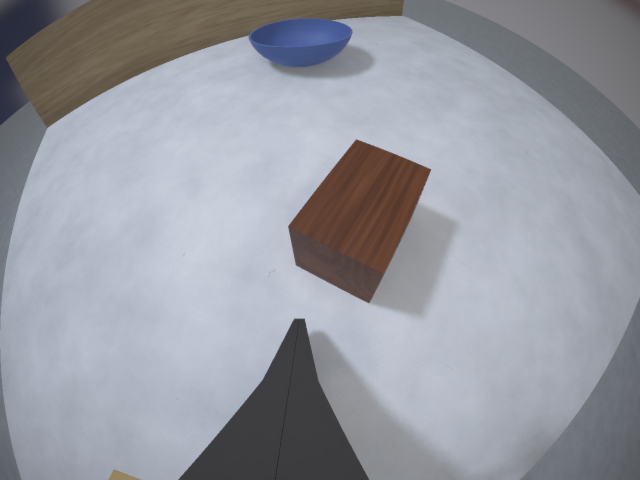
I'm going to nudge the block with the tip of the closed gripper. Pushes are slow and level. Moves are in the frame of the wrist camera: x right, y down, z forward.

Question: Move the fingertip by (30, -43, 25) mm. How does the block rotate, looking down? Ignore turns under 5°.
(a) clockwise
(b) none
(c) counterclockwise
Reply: b

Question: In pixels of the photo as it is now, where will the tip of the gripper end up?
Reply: (347, 252)

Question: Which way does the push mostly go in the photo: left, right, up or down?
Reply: up
